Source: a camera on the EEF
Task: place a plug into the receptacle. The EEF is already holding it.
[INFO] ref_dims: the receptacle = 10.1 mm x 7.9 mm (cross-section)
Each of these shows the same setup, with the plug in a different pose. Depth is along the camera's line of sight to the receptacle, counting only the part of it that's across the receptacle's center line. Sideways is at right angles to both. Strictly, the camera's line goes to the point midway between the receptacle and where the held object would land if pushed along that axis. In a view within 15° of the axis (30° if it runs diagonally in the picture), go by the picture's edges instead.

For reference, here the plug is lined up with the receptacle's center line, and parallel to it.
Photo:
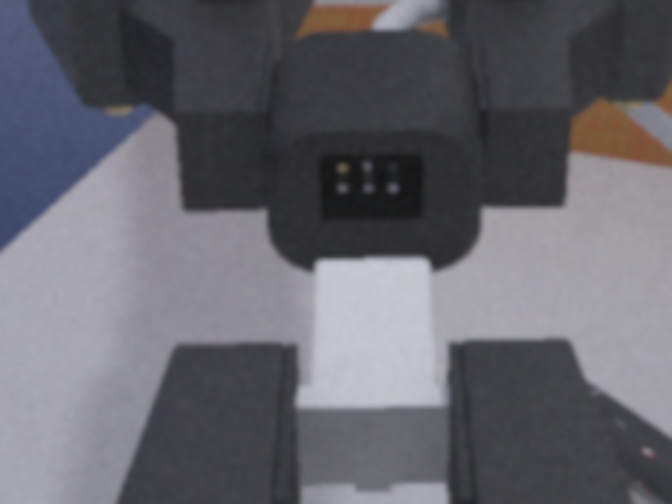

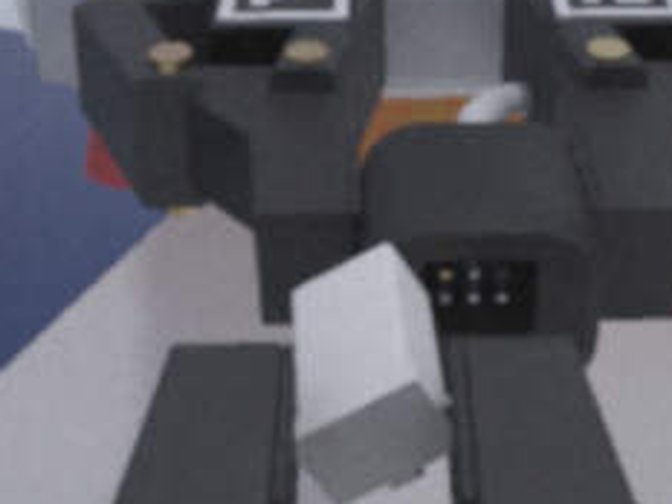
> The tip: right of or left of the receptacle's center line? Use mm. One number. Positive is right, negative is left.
-10
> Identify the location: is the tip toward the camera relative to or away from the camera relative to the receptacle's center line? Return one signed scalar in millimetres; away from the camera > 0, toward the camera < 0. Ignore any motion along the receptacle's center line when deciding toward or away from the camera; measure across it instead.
-2
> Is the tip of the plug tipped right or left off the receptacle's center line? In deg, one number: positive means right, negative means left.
-4
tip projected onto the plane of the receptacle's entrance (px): (360, 289)
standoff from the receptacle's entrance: 1 mm

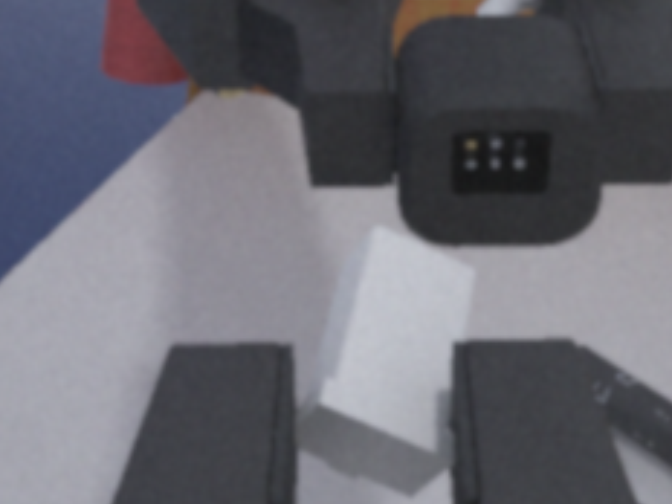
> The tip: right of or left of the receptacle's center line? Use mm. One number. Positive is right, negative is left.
-9
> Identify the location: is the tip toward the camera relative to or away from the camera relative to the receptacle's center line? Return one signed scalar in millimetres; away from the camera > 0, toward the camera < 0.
-6
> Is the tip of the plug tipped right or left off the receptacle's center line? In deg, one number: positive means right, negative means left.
14
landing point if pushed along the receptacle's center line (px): (403, 122)
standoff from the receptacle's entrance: 21 mm

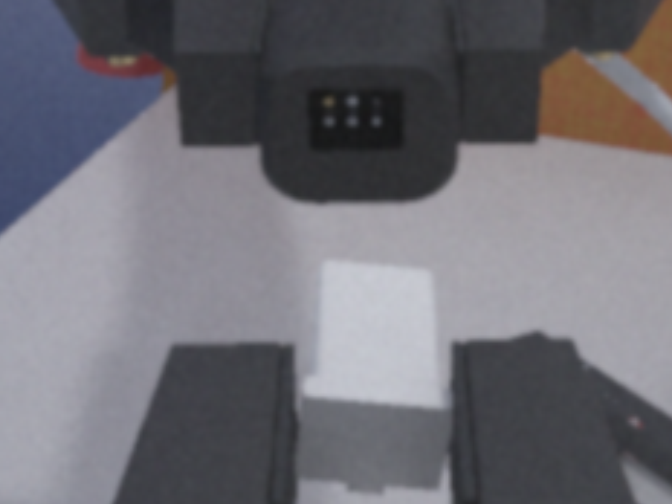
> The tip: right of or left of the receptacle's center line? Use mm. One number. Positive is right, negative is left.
2
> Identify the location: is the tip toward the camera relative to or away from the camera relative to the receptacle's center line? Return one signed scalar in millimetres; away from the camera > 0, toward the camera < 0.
1
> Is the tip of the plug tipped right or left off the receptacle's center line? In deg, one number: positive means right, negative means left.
0
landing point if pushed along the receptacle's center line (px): (371, 126)
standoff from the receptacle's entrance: 26 mm

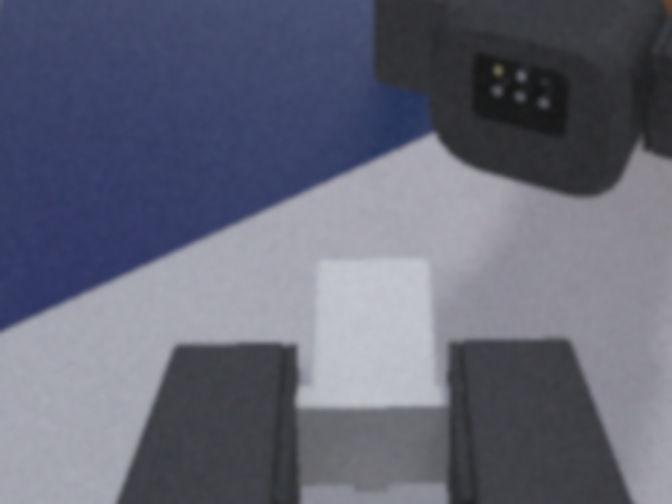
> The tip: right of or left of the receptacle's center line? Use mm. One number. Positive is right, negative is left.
-1
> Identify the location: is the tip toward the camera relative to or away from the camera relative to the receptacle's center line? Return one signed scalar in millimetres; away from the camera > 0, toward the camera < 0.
6
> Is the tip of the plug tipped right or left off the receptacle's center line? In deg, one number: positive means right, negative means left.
-23
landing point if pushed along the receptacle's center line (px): (481, 126)
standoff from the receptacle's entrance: 26 mm

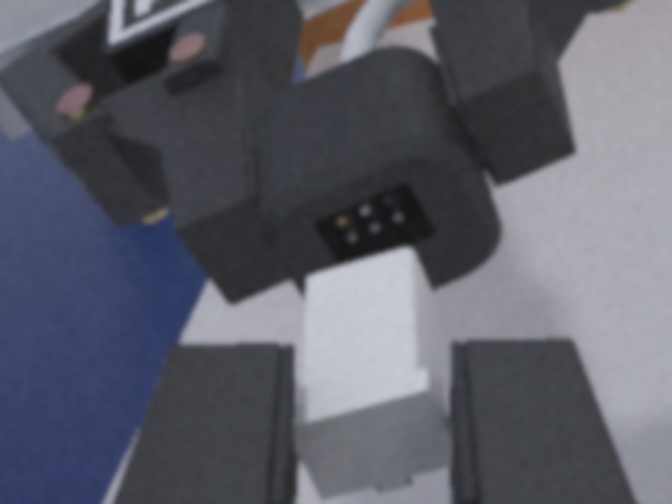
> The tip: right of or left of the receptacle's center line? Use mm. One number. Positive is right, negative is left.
-1
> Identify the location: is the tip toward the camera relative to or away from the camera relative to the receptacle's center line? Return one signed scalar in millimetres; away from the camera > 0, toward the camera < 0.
-4
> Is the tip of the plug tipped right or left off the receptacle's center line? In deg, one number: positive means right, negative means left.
7
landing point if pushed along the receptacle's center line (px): (355, 197)
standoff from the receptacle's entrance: 12 mm
